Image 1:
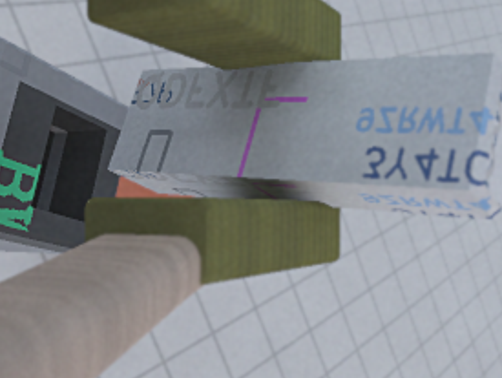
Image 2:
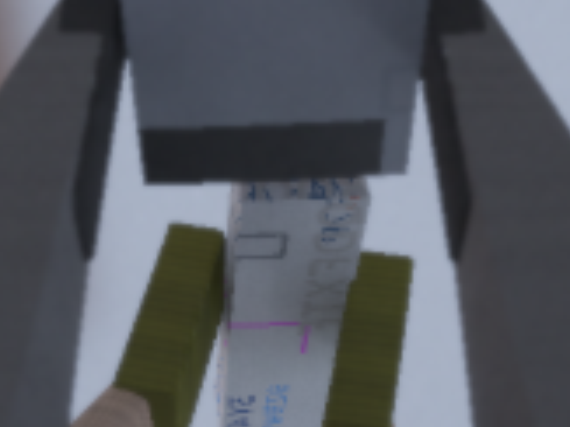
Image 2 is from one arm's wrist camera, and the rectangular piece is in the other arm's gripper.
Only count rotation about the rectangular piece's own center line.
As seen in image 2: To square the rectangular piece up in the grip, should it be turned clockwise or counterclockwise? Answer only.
Clockwise

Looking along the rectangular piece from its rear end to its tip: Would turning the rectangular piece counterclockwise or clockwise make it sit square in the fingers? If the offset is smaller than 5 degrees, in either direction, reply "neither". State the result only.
Counterclockwise
